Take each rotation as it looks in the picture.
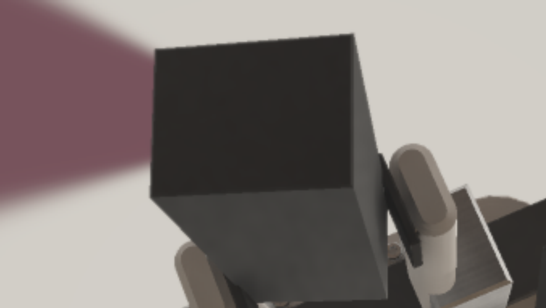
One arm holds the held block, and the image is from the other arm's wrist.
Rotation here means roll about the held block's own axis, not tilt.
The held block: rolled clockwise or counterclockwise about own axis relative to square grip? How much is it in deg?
22 deg clockwise
